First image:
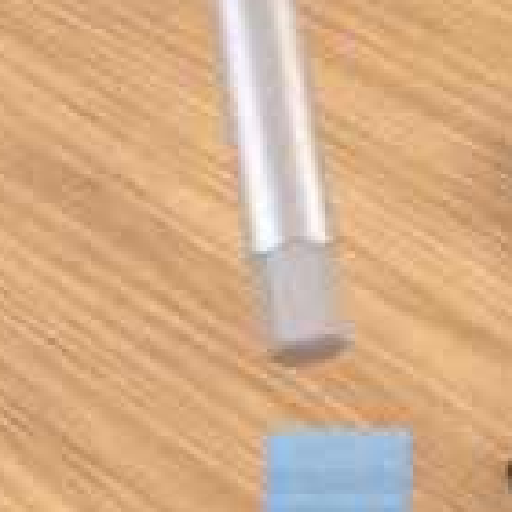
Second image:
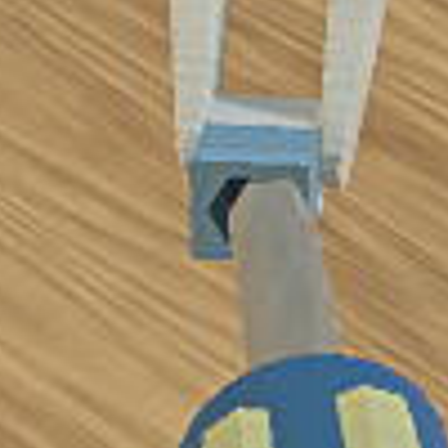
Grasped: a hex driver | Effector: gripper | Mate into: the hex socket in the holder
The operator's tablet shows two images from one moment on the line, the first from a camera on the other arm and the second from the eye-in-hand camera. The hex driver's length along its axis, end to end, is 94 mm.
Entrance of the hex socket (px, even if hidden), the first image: (339, 439)
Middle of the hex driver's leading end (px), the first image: (307, 354)
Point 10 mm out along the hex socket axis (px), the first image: (342, 337)
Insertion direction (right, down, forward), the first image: [0.00, 0.94, -0.34]
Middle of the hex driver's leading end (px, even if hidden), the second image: (270, 211)
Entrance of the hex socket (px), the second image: (249, 212)
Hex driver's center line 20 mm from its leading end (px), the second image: (284, 300)
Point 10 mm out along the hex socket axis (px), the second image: (237, 247)
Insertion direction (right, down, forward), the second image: [-0.01, -0.32, 0.95]
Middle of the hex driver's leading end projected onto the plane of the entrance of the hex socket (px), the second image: (277, 185)
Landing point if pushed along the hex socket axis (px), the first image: (304, 433)
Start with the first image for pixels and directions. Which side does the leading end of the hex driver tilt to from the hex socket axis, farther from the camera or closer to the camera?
Closer
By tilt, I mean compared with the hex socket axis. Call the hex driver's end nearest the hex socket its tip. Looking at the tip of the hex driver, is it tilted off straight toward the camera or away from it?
Toward
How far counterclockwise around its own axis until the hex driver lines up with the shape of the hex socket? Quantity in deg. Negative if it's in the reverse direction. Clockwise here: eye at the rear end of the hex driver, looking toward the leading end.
-2
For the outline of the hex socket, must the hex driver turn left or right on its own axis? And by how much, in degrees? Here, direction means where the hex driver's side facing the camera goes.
2 degrees left
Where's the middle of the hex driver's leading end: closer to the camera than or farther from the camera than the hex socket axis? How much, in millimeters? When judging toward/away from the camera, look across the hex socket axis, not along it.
3 mm closer
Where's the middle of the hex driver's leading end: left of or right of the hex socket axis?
Left
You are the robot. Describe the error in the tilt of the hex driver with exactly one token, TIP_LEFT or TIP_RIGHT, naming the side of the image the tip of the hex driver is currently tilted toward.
TIP_RIGHT
